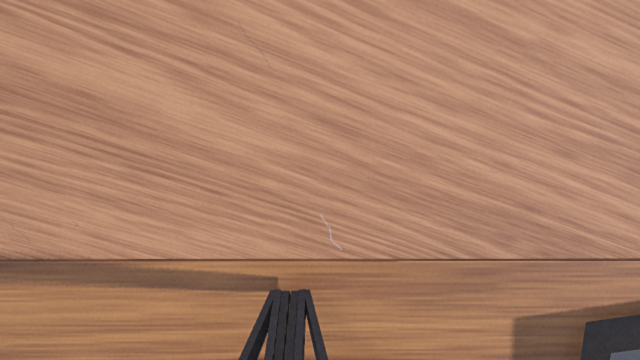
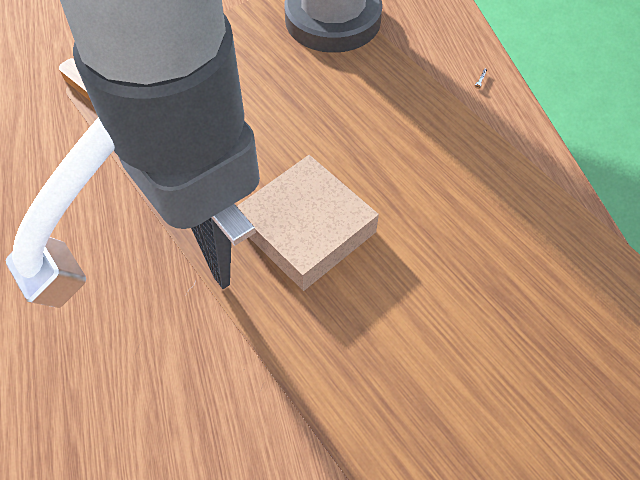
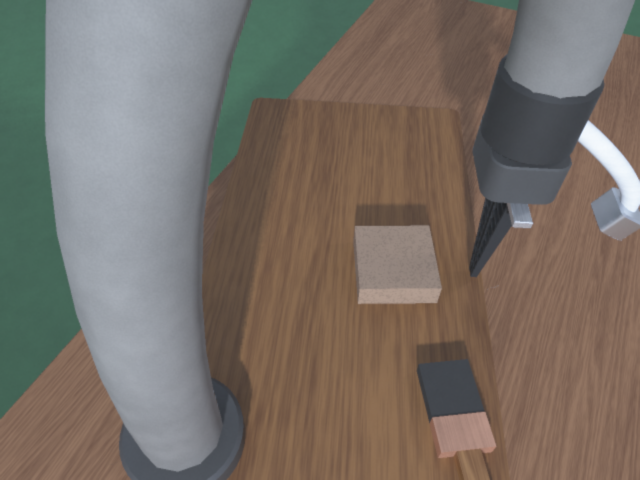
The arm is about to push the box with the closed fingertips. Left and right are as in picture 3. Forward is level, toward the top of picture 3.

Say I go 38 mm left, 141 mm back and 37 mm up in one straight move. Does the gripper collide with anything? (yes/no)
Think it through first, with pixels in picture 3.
Path of the gripper's tip: (472, 272) to (469, 398)
Height above the table: 5 mm to 41 mm
Nothing is in the way.
Answer: no
